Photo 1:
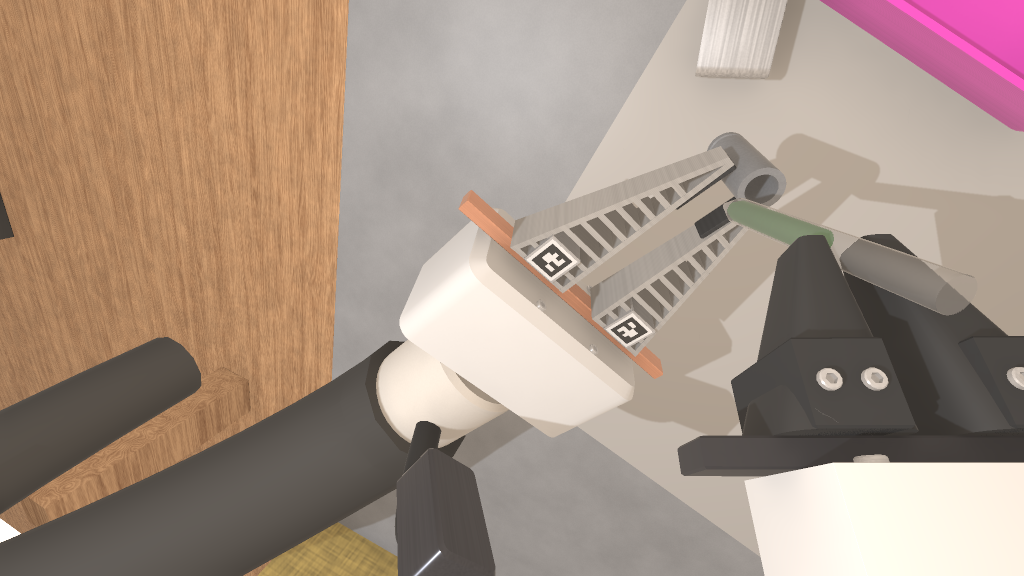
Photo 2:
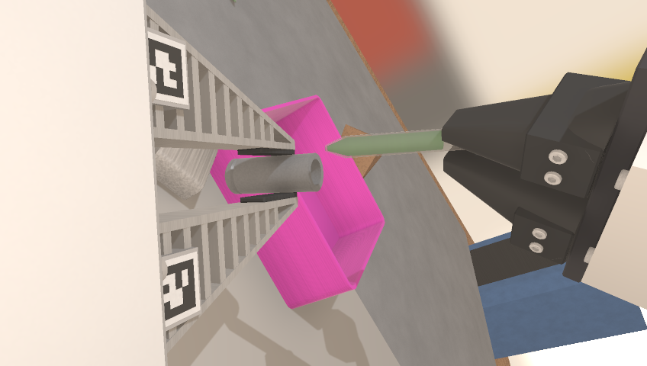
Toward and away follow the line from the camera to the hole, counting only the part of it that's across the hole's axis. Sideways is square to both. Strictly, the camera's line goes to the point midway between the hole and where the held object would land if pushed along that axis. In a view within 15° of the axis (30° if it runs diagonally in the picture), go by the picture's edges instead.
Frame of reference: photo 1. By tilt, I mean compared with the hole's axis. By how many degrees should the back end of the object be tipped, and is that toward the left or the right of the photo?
17°, toward the left.
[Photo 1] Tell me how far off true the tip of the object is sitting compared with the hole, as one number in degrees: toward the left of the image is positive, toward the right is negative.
17°
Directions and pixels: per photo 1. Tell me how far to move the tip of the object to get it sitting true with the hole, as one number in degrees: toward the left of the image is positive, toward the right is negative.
-17°
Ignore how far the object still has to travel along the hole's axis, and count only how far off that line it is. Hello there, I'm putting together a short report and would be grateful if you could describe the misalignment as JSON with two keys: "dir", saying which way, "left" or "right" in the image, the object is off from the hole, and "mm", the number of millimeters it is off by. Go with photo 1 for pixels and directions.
{"dir": "left", "mm": 11.5}
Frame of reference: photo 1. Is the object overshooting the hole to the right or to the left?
left
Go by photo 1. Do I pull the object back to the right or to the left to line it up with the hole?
right
